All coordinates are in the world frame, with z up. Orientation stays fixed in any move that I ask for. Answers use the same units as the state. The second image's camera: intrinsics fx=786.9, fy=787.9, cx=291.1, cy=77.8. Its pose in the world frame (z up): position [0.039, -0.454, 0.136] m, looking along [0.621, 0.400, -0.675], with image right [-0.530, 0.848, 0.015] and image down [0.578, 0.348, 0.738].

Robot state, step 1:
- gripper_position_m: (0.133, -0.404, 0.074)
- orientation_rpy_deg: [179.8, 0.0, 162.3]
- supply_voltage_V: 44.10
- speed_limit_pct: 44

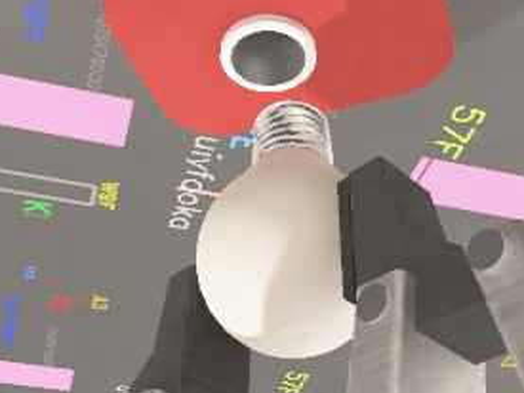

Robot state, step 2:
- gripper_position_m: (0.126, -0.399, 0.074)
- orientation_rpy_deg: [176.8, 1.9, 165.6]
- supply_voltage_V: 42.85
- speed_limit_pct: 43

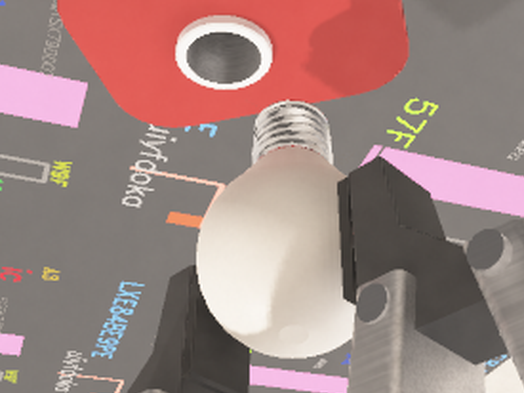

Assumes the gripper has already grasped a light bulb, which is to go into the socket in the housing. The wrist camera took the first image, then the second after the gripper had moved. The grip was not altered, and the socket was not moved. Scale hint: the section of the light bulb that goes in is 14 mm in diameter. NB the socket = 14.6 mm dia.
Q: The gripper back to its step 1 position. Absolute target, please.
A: (0.133, -0.404, 0.074)

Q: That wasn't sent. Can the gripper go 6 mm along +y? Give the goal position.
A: (0.126, -0.393, 0.074)
